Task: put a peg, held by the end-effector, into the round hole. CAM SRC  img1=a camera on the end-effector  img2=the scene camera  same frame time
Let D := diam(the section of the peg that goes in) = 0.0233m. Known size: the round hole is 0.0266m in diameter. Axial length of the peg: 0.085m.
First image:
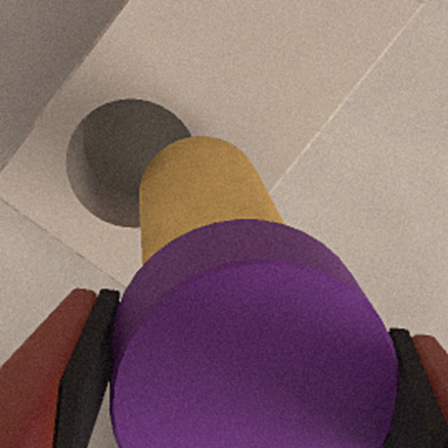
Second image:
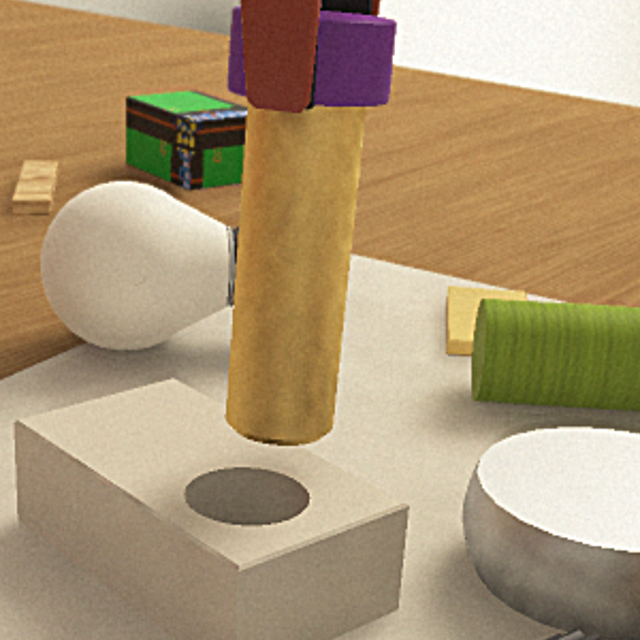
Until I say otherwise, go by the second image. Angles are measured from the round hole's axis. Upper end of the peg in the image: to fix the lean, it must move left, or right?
left
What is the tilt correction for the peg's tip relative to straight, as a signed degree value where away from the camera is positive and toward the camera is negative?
+5°
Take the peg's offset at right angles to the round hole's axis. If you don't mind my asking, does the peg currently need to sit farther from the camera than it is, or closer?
closer
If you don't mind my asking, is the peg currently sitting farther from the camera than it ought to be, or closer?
farther
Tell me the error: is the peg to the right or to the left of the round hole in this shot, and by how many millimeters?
To the right, 6 millimeters
